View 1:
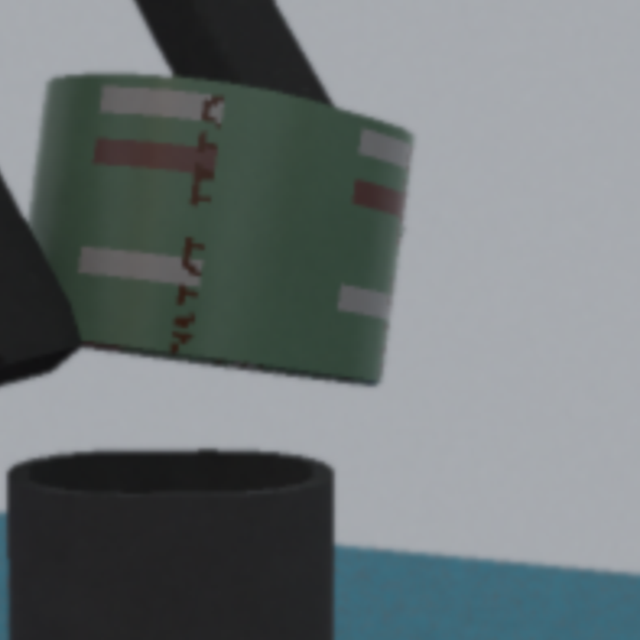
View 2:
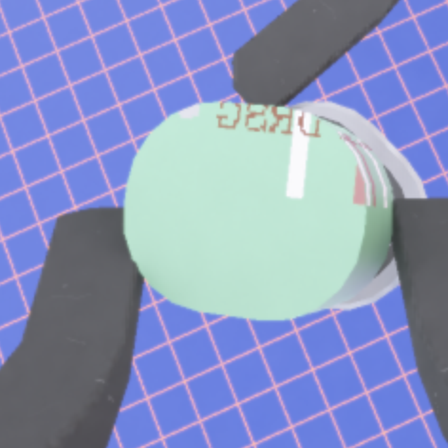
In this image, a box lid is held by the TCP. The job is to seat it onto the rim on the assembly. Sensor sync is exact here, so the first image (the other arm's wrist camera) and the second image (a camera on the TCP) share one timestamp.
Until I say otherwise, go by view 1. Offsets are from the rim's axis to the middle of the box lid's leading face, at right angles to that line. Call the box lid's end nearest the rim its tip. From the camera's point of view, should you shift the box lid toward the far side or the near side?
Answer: The near side

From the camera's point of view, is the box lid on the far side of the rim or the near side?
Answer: The far side

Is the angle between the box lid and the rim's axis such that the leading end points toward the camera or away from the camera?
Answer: Toward

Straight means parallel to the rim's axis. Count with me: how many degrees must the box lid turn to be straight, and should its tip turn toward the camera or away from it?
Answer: 7 degrees, away from the camera.

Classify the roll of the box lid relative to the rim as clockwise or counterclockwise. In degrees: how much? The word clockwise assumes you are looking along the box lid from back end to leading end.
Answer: 40° counterclockwise

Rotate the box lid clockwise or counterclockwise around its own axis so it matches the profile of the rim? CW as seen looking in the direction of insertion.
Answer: Clockwise

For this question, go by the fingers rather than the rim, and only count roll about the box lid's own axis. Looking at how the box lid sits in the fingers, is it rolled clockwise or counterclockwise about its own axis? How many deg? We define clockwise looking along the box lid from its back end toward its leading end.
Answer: 8° clockwise

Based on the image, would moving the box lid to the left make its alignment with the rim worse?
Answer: No

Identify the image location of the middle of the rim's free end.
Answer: (170, 471)

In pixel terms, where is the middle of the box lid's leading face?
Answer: (198, 363)

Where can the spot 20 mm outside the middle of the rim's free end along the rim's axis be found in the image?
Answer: (168, 76)

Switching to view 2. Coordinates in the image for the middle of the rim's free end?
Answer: (321, 202)

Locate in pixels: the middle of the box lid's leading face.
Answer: (284, 211)

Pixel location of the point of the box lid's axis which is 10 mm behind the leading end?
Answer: (253, 209)

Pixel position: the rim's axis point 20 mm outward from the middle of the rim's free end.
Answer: (311, 199)

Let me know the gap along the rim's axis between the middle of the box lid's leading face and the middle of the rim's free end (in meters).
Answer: 0.0052

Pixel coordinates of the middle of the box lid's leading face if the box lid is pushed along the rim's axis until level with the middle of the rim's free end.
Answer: (288, 211)

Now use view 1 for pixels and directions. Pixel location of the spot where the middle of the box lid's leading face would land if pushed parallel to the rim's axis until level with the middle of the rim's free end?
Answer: (198, 461)

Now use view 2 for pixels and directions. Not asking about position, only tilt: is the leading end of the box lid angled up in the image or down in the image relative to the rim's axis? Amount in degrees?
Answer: 1° down
